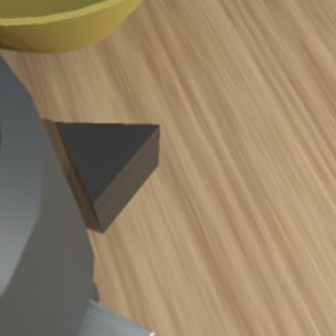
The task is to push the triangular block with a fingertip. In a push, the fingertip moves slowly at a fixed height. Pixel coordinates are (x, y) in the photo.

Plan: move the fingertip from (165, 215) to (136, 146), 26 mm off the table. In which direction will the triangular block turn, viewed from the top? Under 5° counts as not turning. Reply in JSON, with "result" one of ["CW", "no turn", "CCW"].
{"result": "CCW"}
